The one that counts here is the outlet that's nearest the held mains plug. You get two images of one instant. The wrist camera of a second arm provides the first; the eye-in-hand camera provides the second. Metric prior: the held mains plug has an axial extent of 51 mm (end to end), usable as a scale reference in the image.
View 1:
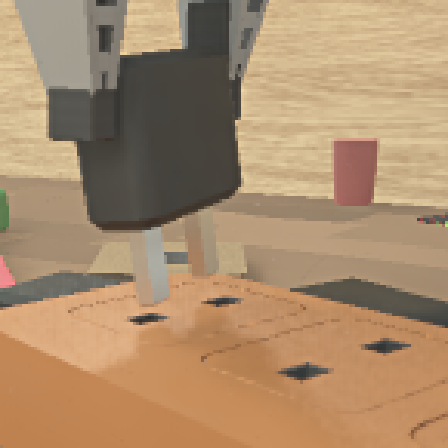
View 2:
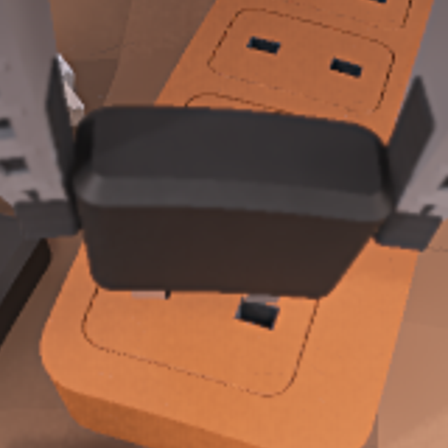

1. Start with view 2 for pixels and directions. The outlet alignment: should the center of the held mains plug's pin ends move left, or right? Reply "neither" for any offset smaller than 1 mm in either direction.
neither

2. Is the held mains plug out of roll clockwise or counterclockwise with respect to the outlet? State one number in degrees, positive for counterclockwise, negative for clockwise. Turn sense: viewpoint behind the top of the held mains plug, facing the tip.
+18

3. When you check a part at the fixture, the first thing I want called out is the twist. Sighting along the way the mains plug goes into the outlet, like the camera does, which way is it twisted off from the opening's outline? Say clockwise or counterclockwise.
counterclockwise

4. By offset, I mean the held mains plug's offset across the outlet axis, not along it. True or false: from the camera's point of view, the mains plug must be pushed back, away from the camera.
True

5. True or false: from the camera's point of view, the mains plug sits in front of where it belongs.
True

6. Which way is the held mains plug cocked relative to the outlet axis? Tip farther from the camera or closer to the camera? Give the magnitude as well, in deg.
farther, 6°
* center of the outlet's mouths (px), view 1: [186, 309]
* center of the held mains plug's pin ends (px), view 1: [181, 287]
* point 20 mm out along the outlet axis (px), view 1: [185, 220]
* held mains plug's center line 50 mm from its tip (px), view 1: [149, 58]
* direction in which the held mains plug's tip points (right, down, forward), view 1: [0.16, 0.97, 0.19]
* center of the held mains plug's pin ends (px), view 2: [205, 291]
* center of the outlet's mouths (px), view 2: [205, 297]
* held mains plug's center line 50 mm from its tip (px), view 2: [238, 148]
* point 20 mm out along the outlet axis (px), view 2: [208, 245]
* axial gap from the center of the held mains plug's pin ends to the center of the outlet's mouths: 4.7 mm
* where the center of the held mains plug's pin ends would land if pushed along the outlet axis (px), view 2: [204, 302]
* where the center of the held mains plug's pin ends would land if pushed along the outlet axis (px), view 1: [181, 308]
